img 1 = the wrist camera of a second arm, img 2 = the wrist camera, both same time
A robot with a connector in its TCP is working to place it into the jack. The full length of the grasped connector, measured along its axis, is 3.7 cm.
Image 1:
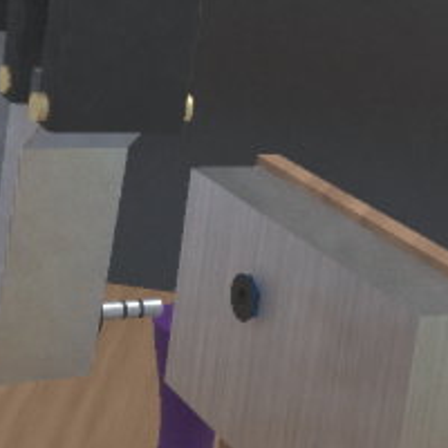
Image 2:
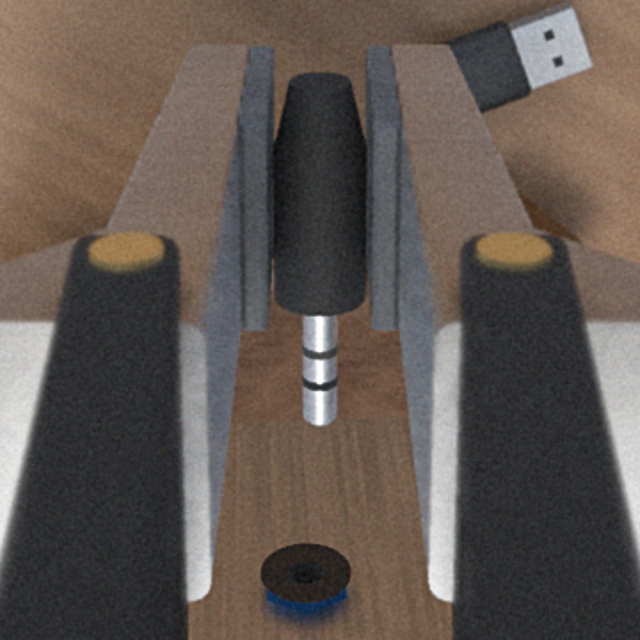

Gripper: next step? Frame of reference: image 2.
Move the connector 1.5 mm left and 1.4 mm towards the camera. Then slide it straight in.
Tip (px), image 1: [160, 306]
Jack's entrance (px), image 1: [242, 297]
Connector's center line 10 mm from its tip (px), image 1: [113, 310]
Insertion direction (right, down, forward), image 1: [0.87, 0.04, 0.50]
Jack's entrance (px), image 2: [305, 572]
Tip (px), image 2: [320, 419]
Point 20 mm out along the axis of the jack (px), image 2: [305, 402]
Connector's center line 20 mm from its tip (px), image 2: [320, 240]
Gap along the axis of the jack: 17.2 mm
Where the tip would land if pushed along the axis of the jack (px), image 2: [320, 563]
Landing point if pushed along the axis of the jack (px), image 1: [237, 301]
